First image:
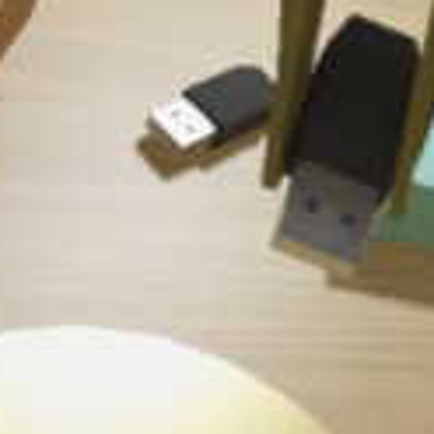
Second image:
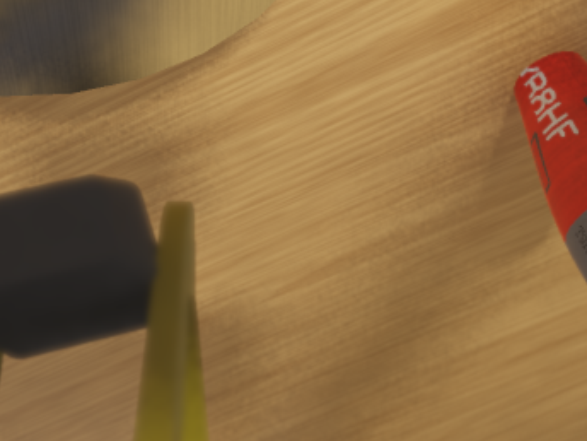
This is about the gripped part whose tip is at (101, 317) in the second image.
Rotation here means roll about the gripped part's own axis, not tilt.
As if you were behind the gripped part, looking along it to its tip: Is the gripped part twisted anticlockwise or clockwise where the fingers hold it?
Anticlockwise
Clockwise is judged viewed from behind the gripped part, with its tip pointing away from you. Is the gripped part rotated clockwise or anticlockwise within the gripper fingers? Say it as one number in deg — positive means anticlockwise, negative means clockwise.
15
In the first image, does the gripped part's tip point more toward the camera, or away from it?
Toward
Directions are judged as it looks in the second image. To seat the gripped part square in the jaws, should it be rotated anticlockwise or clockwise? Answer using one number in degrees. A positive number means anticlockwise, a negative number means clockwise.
-15
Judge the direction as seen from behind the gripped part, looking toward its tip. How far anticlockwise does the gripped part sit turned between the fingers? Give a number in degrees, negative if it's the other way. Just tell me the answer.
15
